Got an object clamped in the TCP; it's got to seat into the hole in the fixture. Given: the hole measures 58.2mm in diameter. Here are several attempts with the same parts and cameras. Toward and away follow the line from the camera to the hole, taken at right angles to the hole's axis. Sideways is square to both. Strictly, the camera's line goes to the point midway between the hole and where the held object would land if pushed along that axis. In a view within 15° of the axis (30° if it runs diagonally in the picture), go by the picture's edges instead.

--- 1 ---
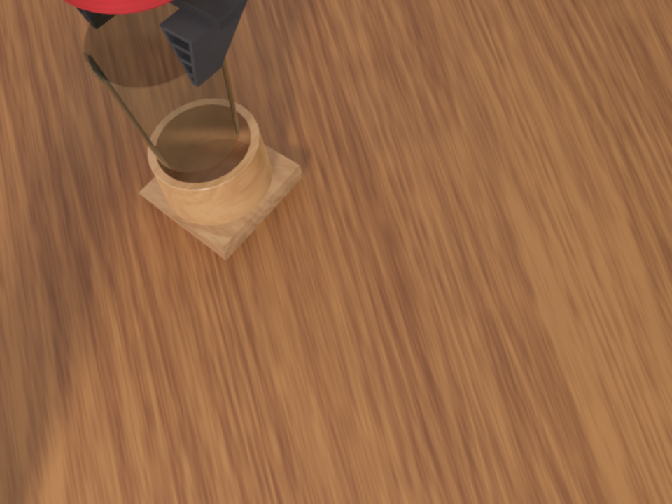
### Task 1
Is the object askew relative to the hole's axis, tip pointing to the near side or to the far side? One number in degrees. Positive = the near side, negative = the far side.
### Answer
0

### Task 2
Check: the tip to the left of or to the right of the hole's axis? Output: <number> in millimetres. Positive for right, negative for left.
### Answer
-2.2
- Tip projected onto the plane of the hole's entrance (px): (200, 146)

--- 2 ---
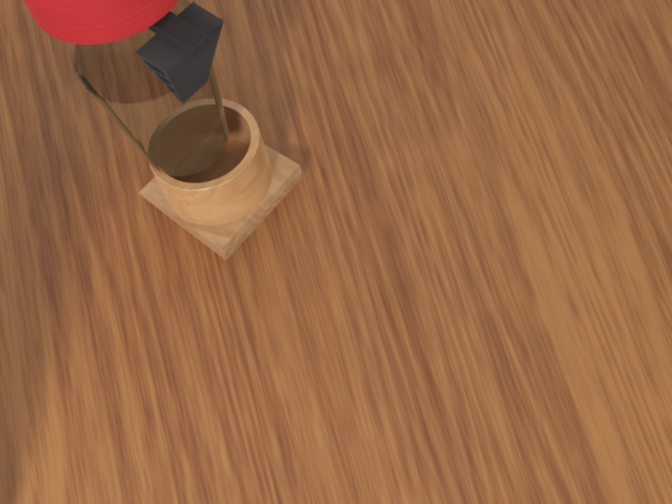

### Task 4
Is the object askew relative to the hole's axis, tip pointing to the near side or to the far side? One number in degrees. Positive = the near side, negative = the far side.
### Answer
-4

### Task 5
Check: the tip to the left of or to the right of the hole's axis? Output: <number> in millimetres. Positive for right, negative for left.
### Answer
-8.5
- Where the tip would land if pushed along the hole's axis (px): (187, 142)

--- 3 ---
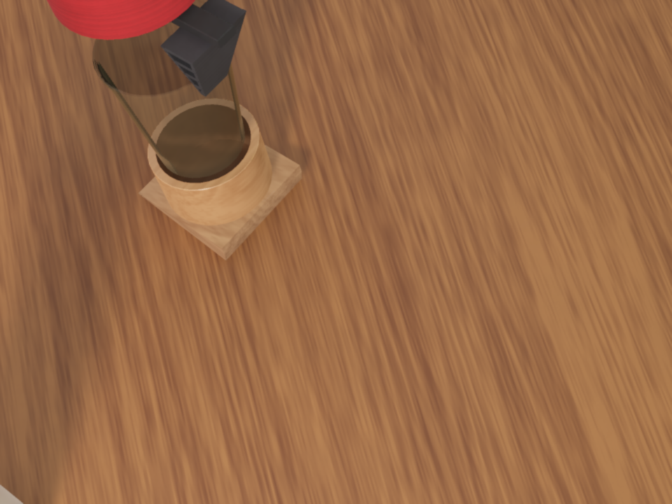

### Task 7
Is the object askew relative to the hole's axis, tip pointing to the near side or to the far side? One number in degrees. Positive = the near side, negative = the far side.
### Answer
0

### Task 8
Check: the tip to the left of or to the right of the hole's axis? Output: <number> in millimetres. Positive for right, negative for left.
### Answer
-0.4
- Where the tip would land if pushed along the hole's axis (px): (201, 142)

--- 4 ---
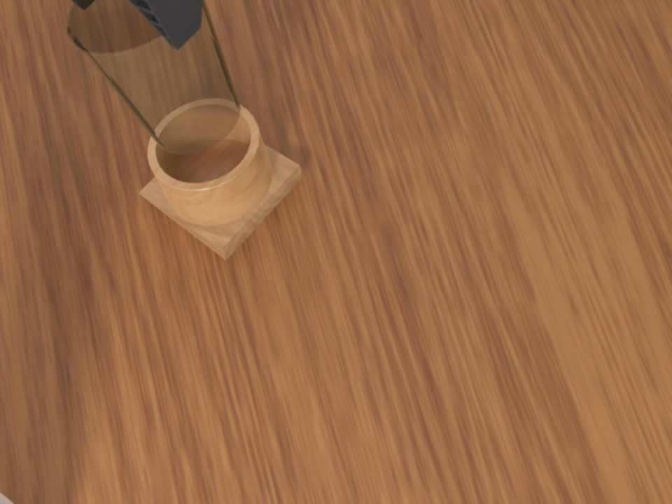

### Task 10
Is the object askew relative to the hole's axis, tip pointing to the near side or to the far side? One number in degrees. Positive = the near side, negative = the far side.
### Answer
8

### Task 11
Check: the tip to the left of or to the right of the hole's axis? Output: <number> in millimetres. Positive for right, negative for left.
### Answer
2.0
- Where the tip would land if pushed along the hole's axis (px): (210, 150)

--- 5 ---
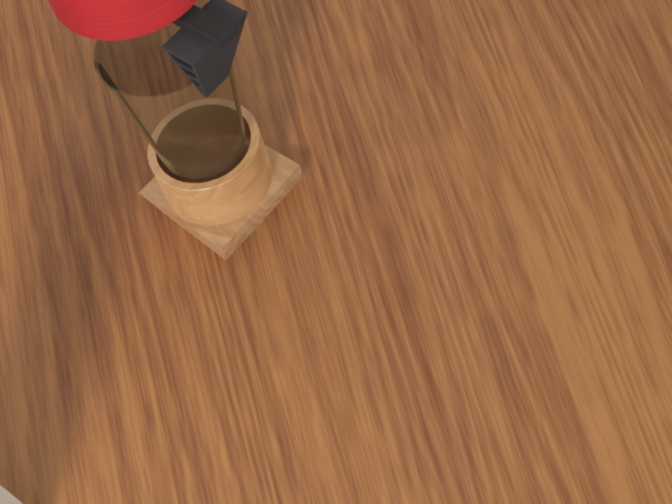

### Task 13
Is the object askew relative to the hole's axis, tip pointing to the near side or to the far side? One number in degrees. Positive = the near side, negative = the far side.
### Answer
0

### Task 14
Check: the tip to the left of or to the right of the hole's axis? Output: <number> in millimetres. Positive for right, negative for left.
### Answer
0.0
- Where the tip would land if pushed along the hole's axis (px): (203, 142)

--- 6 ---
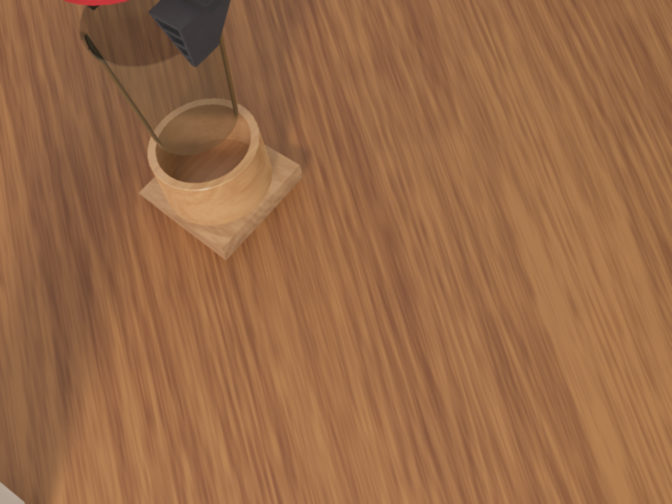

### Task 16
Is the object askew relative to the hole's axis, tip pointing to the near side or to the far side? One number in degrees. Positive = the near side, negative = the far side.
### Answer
0

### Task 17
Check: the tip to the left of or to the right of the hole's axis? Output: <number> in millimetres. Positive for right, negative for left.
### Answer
0.8
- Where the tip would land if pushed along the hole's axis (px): (203, 141)

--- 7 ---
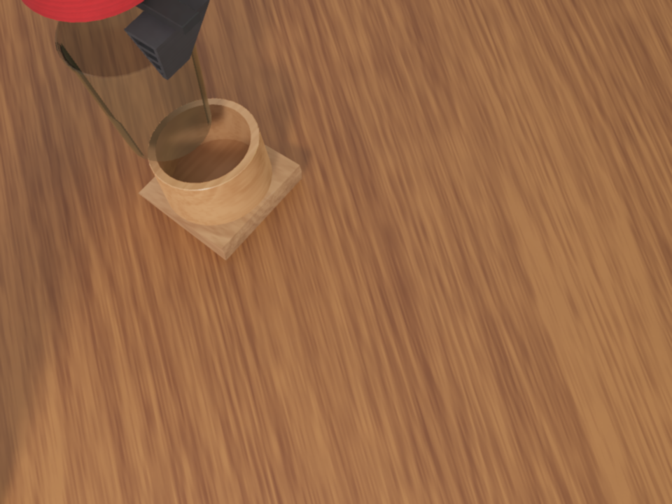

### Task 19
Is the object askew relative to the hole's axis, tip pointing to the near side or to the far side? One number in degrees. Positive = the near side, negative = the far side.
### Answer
0

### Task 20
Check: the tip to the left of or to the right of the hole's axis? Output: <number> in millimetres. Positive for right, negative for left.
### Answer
-14.5
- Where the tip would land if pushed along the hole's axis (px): (172, 135)

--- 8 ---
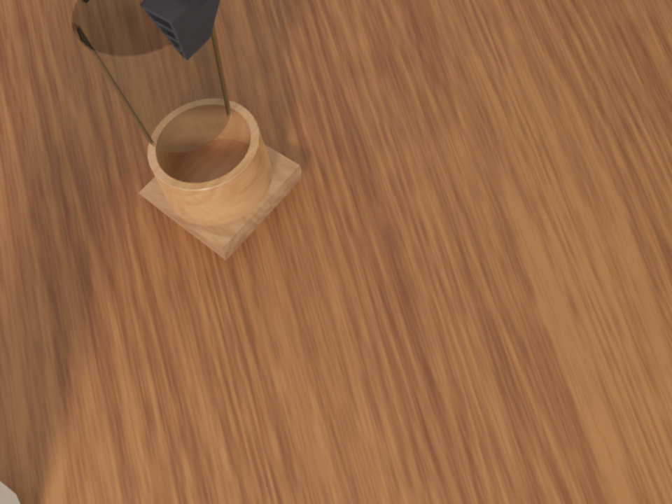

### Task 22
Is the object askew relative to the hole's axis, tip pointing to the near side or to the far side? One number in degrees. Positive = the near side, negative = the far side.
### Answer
3

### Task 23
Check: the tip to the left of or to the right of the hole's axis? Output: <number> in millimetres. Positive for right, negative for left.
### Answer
-3.1
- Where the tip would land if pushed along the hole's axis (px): (197, 142)
